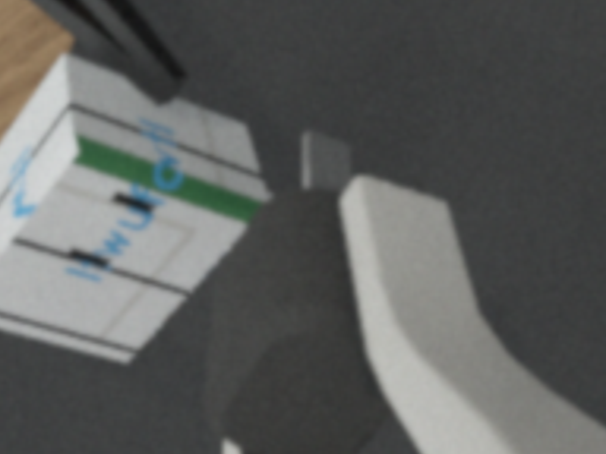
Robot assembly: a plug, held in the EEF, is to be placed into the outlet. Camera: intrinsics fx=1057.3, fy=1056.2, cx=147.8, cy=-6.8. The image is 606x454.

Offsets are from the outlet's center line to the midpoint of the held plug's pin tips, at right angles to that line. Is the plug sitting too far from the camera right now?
No
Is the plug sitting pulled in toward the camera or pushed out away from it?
Pulled in toward the camera, 3.9 mm.
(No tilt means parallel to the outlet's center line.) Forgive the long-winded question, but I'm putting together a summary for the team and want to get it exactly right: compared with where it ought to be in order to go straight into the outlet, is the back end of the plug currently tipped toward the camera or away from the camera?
Toward
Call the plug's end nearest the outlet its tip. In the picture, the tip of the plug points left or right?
right
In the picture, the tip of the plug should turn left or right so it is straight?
left
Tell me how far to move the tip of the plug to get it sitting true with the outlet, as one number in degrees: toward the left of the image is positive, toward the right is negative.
14°
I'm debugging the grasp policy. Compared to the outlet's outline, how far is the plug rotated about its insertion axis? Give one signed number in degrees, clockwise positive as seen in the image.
-11°
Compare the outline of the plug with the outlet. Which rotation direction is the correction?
Clockwise
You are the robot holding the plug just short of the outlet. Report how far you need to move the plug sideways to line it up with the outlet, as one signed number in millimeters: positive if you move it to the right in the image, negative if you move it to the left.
-29.5 mm
